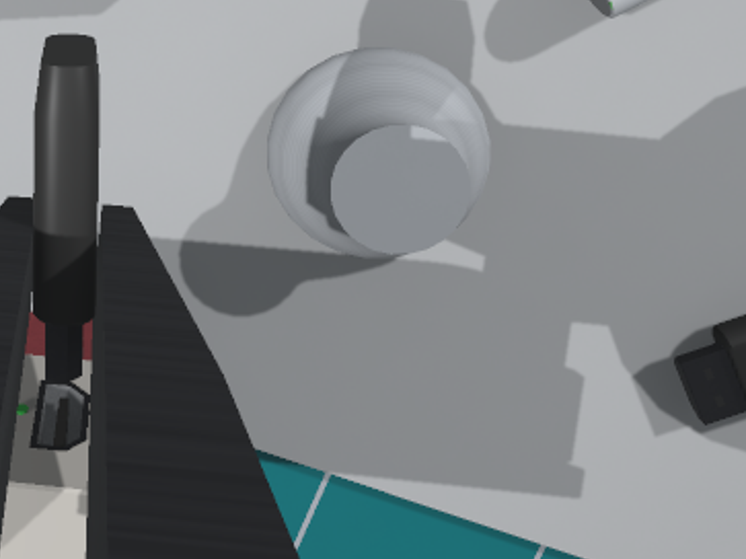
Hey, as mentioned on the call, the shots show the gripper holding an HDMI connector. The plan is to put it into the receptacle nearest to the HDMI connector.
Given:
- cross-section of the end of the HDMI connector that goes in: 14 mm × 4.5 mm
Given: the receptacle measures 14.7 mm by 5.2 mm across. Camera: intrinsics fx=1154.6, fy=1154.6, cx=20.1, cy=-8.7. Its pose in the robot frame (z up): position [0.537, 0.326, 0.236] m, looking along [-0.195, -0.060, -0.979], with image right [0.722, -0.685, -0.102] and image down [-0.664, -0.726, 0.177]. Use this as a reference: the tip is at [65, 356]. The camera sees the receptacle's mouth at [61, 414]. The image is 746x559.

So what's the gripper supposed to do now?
Tilt the HDMI connector's rear end 2.6° right, pivoting on its tip. Then guide it straight in.
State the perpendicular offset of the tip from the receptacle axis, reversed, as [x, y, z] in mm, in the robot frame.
[0.0, 0.0, -0.2]
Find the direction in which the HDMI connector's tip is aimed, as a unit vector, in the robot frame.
[-0.69, -0.72, -0.01]
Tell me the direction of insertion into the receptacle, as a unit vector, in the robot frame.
[-0.72, -0.69, 0.00]
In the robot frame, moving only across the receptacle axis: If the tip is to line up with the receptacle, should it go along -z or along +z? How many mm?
-z, 0.2 mm
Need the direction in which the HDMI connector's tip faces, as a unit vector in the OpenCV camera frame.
[0.00, 0.98, 0.19]
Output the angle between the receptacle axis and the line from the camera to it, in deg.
59.5°
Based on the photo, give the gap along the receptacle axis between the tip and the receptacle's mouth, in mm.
8.2 mm
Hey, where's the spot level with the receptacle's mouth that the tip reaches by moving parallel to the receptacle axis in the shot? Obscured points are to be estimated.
[61, 415]
